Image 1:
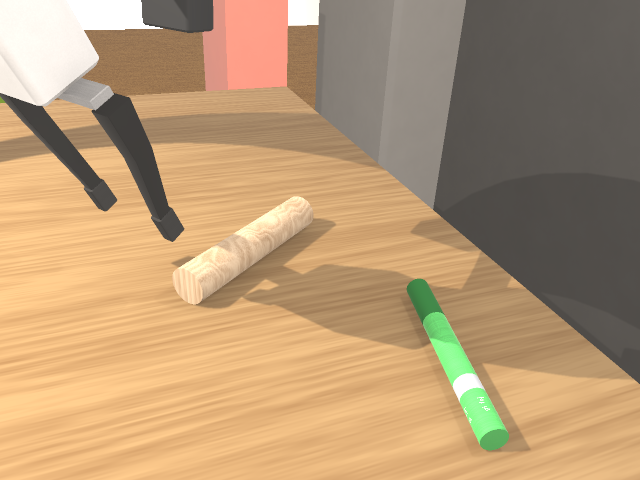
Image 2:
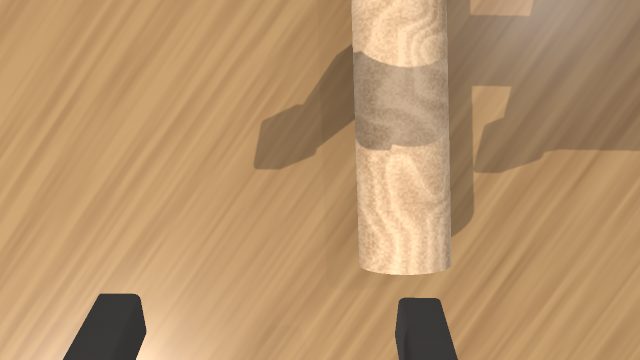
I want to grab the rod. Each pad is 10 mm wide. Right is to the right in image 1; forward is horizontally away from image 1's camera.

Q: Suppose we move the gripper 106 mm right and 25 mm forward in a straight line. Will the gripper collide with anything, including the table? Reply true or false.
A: false
